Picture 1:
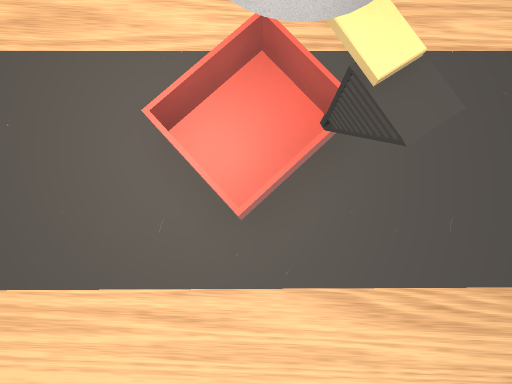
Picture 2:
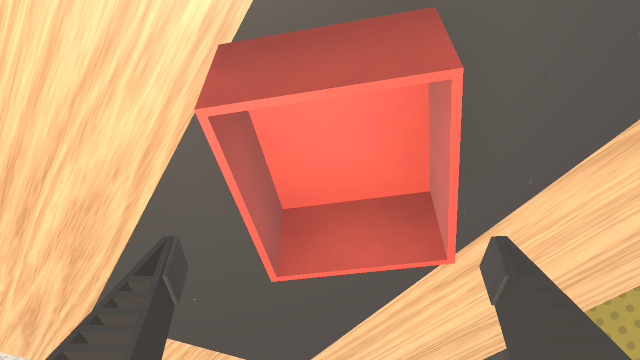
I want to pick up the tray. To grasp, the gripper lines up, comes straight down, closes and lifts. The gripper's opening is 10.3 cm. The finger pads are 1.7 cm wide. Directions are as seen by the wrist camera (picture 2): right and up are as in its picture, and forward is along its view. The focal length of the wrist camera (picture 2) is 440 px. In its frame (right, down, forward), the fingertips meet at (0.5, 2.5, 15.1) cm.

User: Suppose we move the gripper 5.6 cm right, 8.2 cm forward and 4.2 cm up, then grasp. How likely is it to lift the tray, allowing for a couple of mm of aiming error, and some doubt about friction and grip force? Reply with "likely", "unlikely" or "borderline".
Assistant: likely

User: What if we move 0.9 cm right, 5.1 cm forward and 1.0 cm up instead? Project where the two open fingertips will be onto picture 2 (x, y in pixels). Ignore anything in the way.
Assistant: (238, 212) and (462, 212)

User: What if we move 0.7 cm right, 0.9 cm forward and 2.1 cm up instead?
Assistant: (211, 189) and (494, 188)

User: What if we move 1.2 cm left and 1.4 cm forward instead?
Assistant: (164, 245) and (439, 245)

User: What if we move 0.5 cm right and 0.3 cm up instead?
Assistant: (197, 242) and (498, 241)
